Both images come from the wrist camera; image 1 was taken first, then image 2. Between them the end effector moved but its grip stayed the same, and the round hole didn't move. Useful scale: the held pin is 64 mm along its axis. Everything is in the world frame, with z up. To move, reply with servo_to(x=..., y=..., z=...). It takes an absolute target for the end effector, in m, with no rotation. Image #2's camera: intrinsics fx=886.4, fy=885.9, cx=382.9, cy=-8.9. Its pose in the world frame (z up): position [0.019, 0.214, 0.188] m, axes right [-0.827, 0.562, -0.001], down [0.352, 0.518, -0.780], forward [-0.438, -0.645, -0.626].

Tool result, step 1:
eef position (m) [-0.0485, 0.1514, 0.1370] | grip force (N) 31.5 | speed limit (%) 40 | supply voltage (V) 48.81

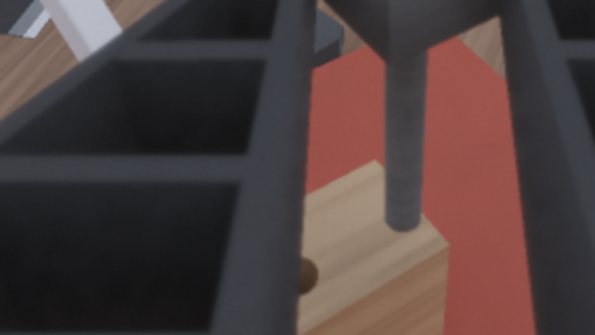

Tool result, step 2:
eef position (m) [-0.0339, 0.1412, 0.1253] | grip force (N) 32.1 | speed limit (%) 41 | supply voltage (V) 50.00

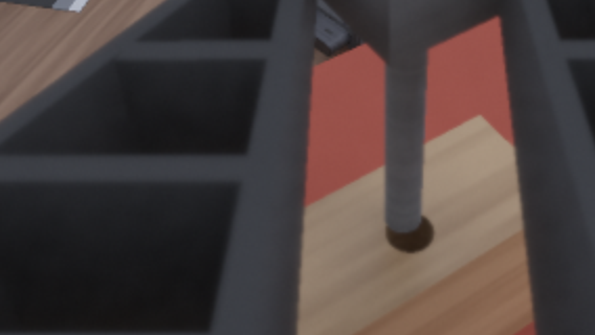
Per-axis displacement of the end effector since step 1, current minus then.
[0.0146, -0.0102, -0.0117]
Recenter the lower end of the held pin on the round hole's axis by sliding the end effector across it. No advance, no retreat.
servo_to(x=-0.0333, y=0.1439, z=0.1253)
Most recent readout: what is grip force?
32.1 N
